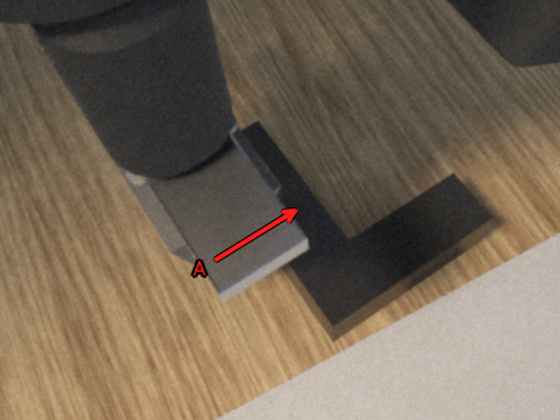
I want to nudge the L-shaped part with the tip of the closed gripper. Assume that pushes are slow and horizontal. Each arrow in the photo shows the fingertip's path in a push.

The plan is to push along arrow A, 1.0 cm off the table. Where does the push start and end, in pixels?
From (216, 259) to (294, 210)

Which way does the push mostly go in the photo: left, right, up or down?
right

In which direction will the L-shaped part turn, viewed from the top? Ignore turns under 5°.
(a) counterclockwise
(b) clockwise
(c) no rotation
b
